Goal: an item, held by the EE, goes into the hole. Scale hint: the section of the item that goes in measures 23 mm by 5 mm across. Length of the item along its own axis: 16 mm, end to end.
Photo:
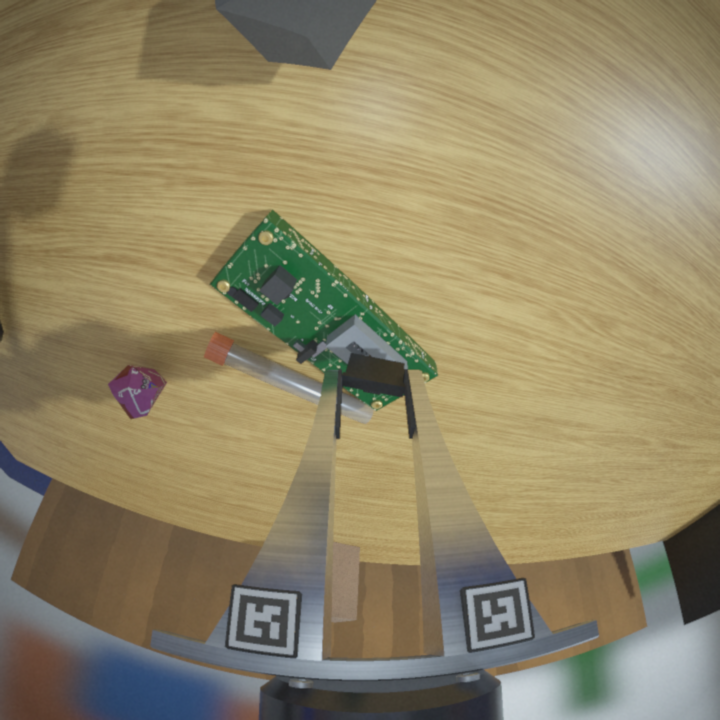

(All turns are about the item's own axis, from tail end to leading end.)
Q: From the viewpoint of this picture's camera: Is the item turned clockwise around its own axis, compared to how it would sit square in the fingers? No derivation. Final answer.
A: yes
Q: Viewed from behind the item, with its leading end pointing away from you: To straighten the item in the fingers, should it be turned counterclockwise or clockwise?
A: counterclockwise
